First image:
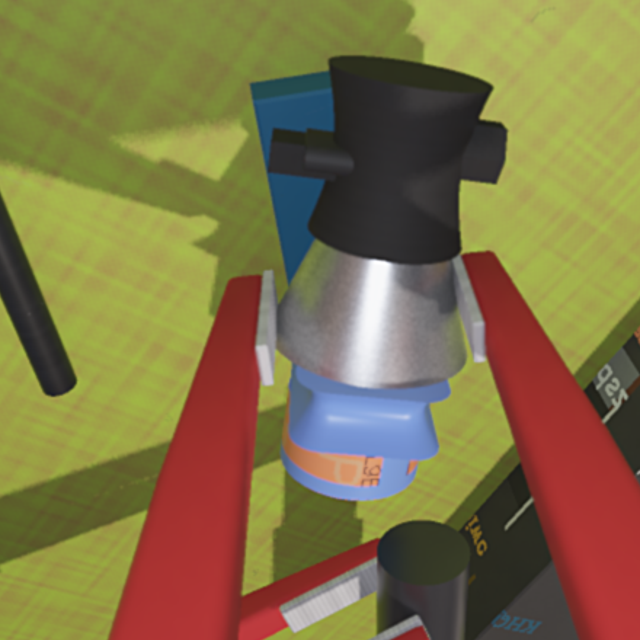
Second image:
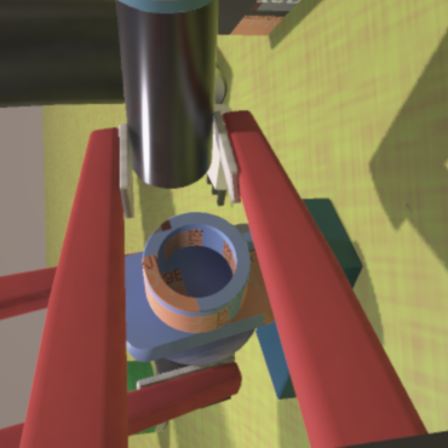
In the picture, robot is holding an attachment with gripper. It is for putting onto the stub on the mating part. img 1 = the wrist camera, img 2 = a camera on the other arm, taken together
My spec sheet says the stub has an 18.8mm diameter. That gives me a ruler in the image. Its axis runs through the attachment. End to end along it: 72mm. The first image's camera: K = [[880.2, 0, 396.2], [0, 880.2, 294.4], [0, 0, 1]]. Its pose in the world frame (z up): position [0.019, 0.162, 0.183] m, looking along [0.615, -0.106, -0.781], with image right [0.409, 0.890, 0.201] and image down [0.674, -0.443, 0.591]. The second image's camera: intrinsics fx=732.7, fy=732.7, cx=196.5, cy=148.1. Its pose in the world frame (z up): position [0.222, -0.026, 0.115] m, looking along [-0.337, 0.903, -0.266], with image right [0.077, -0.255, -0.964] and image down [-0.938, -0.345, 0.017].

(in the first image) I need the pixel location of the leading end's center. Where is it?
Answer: (348, 458)

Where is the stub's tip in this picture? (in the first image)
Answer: (423, 551)

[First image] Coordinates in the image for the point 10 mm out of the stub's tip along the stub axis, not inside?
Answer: (424, 511)

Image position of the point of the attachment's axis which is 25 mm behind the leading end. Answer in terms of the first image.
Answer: (367, 341)

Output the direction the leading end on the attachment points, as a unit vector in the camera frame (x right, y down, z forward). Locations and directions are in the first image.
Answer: [-0.16, 0.91, 0.39]

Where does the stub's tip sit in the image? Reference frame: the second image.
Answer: (171, 156)

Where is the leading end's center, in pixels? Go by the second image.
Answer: (196, 259)

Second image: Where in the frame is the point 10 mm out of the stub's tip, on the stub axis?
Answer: (171, 183)

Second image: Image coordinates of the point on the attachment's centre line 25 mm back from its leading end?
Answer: (195, 297)

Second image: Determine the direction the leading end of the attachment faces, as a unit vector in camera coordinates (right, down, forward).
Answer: [0.01, -0.53, -0.85]

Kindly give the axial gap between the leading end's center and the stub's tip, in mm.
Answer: 22

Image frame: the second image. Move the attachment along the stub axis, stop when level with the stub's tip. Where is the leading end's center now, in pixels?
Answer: (197, 203)

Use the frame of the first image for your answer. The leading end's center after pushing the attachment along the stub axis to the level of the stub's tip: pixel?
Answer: (349, 549)

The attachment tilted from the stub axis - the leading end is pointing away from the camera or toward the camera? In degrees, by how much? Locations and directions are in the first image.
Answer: 3 degrees toward

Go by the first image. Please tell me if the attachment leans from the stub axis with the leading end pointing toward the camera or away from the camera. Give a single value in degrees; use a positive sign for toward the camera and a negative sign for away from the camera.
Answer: 3

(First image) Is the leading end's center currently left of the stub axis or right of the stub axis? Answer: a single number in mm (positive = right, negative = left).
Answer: -15

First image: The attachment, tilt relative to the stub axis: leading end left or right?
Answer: Left

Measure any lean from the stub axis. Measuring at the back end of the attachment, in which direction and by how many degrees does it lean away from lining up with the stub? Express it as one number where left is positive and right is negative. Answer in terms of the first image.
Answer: -8°

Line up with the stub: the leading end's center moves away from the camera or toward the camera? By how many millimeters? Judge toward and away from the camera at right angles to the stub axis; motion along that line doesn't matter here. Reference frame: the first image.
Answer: 0 mm

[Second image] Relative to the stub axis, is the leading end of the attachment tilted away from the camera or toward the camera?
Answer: Toward

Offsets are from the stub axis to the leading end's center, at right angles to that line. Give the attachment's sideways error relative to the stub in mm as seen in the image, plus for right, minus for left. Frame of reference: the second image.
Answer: +6 mm

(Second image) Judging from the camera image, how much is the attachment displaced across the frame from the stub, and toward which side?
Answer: 6 mm toward the right
